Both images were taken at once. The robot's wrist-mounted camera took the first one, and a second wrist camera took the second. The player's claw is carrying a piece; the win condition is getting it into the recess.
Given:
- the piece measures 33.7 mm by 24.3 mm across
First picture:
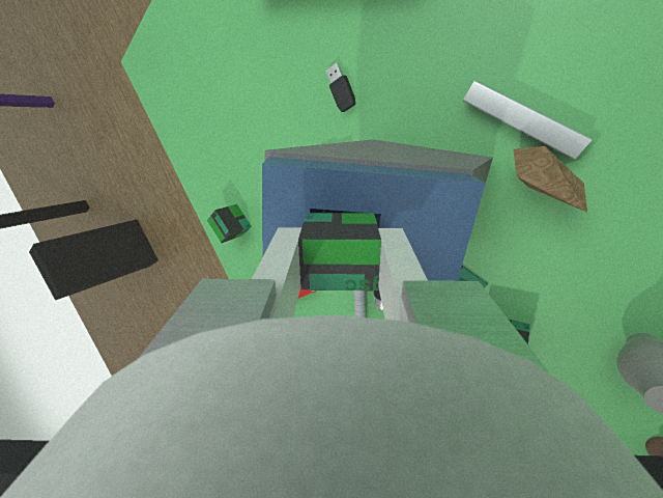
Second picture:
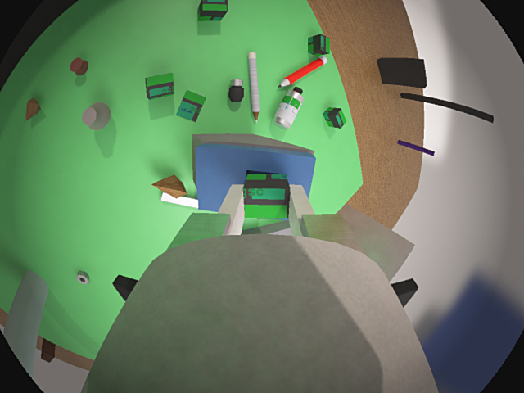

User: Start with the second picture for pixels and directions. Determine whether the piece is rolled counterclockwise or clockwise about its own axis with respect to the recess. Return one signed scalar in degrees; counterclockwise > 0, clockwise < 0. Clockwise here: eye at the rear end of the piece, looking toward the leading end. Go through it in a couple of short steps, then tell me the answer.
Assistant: Across its leading end, its midline runs from [248, 187] to [285, 187]
Matched to the recess, that would run from [248, 185] to [285, 188]
So it's rolled about 5° counterclockwise
So: 5

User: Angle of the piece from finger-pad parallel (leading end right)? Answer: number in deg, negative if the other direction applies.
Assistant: 0

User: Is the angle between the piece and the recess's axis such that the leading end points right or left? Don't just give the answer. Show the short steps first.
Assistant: Leading end at [266, 187]
30 mm back along its center line: [266, 201]
If it were straight, that would be at [264, 201]
The difference has a component of 1.9 px right
At about 1.33 px/mm, that's 1.9 / 1.33 = 1.4 mm
Its rear end leans asin(1.4 / 30) = 3° that way, so its leading end points left
So: left

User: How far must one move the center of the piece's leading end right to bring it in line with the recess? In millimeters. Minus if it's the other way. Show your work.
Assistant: Leading end at [266, 187], recess at [265, 186]
Gap along the axis ≈ 1.1 mm
Pushed straight in, it lands at [266, 186]
Its miss has a component of 1.8 px right
Scale that way ≈ 1.1 px/mm
Offset = 1.8 / 1.1 = 1.6 mm
So: -1.6
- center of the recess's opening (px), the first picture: [342, 235]
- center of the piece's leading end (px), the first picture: [340, 235]
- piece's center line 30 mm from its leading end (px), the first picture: [339, 261]
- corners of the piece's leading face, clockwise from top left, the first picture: [306, 213], [373, 213], [371, 257], [308, 256]
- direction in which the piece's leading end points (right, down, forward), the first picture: [0.03, -0.41, 0.91]
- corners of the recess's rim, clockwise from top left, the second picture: [246, 170], [286, 174], [283, 201], [244, 197]
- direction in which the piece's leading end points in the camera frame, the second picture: [0.03, -0.41, 0.91]
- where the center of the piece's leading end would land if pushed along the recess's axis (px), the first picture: [339, 234]
